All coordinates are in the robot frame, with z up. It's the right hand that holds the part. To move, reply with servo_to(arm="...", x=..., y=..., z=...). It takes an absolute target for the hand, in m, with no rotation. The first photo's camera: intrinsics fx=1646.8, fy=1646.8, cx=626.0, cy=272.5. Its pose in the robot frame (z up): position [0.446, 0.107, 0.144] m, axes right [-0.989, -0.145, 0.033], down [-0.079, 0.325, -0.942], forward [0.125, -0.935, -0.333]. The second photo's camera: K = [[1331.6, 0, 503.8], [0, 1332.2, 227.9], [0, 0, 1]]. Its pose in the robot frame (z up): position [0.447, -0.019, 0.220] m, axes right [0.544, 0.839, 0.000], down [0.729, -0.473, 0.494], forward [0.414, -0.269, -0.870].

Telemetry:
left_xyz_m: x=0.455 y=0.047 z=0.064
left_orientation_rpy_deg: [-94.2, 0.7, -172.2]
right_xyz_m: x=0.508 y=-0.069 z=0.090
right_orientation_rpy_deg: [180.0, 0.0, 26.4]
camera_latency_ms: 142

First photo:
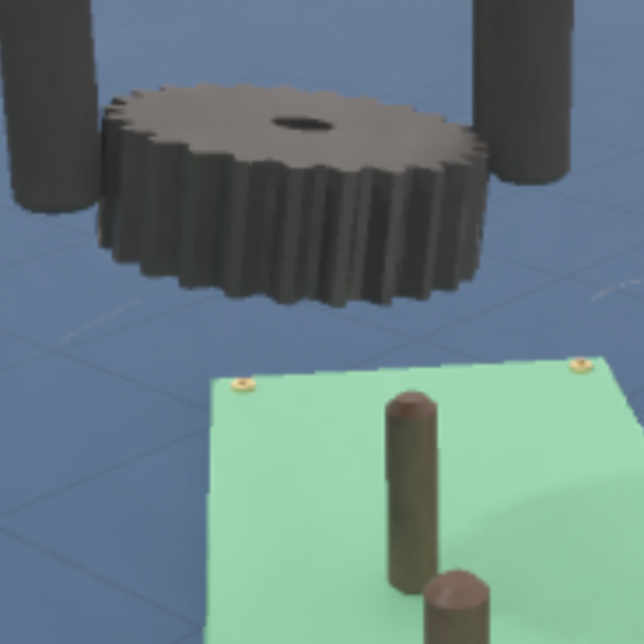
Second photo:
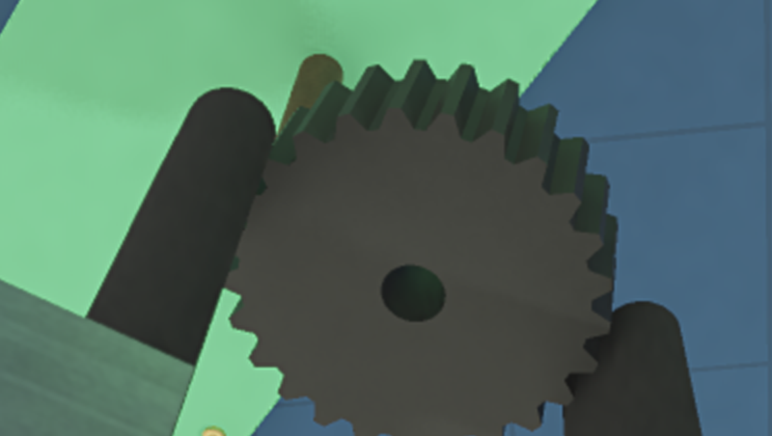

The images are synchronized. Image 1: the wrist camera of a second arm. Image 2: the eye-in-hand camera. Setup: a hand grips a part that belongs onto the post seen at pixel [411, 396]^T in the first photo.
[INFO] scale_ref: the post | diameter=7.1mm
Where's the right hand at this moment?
x=0.508 y=-0.069 z=0.090
